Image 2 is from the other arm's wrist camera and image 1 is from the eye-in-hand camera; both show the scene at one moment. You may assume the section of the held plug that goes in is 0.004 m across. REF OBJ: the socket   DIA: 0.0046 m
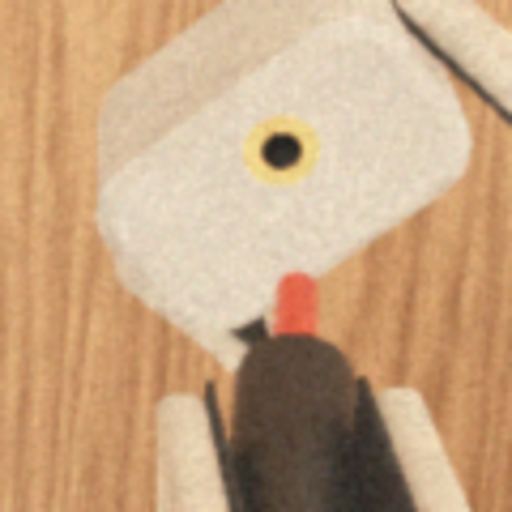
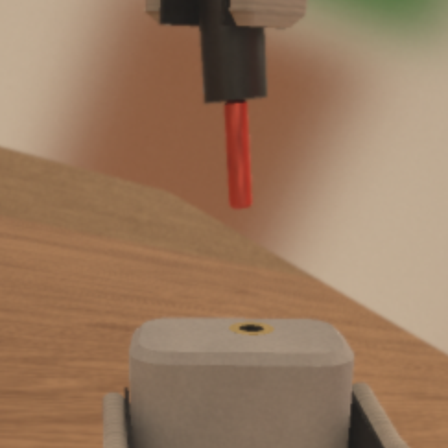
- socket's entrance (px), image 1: x=281, y=150
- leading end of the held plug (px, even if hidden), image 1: x=296, y=287
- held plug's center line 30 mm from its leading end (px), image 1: x=293, y=460
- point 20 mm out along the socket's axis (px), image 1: x=298, y=235
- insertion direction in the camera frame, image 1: [0.10, -0.44, 0.89]
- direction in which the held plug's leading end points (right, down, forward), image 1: [0.19, -0.44, 0.88]
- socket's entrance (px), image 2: x=251, y=328
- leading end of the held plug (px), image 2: x=241, y=208
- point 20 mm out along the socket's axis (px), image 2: x=255, y=220
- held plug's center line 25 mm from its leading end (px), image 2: x=233, y=56
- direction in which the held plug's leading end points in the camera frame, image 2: [0.10, 0.97, 0.24]
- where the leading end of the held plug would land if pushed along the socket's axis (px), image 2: x=237, y=333
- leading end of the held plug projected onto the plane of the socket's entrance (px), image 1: x=278, y=186
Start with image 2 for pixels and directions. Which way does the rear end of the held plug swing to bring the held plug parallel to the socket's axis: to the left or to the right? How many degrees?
right, 4.6°
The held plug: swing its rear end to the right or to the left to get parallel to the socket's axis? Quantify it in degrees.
right, 4.6°
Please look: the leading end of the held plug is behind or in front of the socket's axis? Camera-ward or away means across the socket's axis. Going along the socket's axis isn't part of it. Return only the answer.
in front
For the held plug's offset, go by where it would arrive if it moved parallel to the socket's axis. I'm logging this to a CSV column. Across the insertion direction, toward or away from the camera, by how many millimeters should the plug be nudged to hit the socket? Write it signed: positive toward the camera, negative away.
-3.4
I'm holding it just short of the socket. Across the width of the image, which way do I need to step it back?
To the right.
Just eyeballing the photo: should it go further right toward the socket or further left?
It should go further right.
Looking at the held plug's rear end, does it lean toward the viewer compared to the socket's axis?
no
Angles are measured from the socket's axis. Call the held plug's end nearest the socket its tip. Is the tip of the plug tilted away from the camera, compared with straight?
No
